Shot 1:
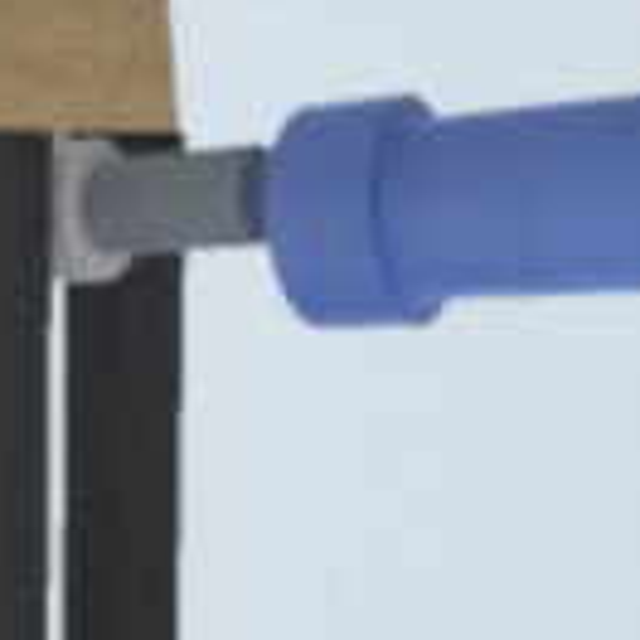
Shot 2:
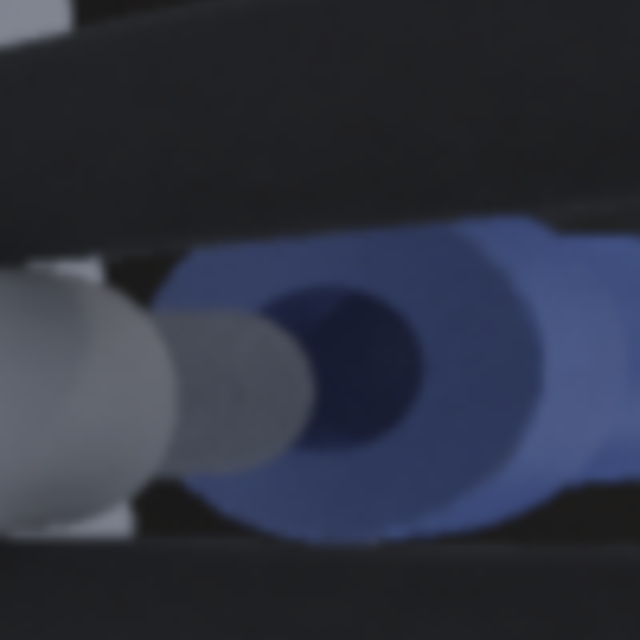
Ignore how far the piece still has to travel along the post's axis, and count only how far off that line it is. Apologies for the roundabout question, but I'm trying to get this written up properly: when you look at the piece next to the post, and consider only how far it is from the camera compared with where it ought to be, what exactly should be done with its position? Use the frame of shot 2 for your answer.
Move it farther from the camera
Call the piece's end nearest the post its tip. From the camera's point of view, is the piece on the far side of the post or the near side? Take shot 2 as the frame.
The near side
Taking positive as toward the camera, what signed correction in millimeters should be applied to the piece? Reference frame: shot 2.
-2.5 mm
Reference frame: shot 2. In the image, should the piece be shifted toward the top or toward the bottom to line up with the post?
Toward the bottom
